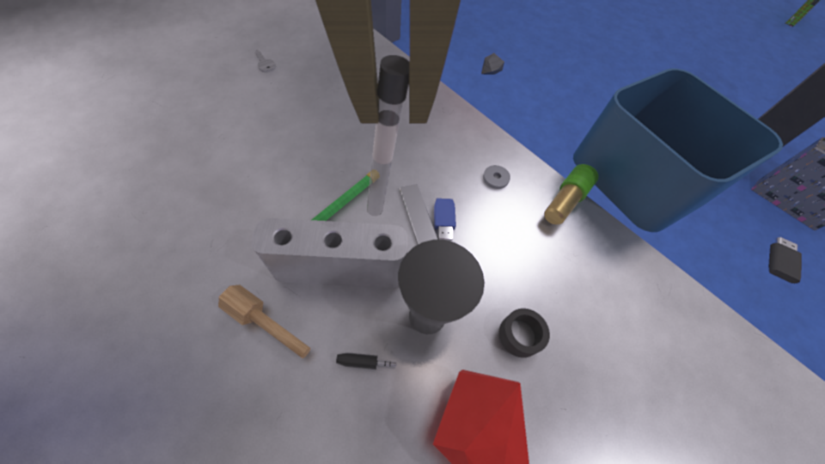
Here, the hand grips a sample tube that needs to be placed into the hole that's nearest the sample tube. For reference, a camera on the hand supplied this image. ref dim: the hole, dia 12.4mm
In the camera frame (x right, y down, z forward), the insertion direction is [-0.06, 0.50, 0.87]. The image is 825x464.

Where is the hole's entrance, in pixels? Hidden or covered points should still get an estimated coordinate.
(382, 242)
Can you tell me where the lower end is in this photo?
(374, 210)
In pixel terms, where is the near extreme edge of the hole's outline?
(383, 250)
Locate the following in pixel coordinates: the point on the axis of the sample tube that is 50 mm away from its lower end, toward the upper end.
(383, 153)
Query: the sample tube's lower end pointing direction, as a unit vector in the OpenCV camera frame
[-0.16, 0.49, 0.86]
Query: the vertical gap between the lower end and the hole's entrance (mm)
41 mm
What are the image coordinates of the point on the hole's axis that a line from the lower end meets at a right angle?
(382, 210)
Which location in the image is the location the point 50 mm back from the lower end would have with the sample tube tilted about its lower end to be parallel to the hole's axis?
(371, 152)
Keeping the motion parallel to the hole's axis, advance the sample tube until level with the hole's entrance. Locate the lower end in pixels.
(376, 241)
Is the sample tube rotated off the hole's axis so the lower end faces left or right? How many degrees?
Left, 6 deg
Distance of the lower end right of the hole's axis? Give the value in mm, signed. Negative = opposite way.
-5
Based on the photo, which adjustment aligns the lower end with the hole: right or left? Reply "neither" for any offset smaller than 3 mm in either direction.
Right
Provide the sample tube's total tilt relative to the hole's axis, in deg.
6 deg
